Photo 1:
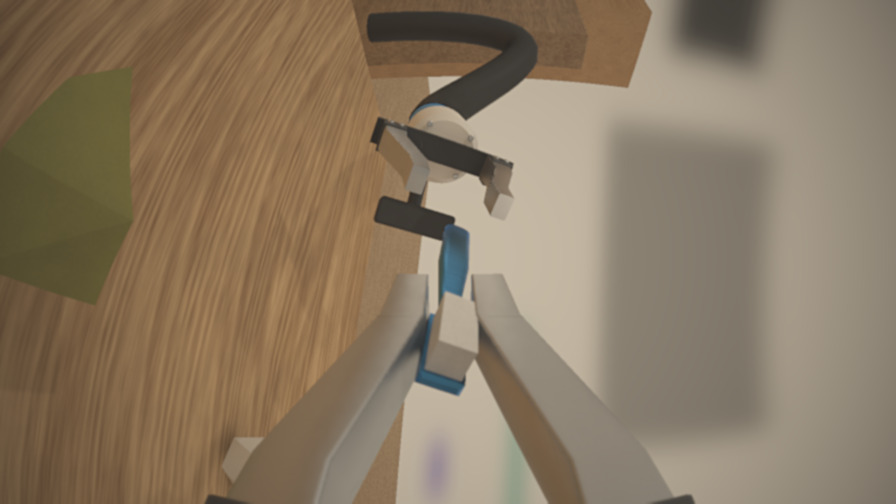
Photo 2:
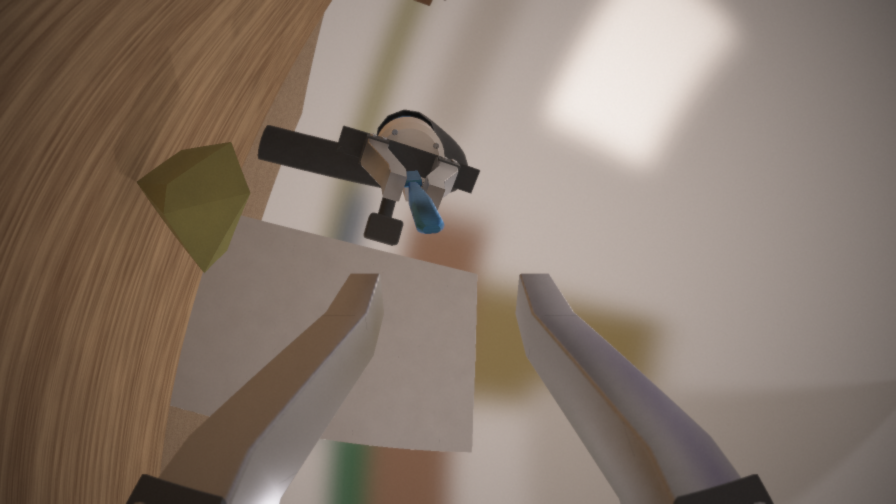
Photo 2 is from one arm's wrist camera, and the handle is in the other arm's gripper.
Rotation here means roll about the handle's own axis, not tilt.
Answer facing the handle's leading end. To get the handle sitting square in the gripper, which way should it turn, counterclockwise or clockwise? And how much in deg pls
Clockwise, 22°
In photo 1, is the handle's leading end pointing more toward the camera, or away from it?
Away
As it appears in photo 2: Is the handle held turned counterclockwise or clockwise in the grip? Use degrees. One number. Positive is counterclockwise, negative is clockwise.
22
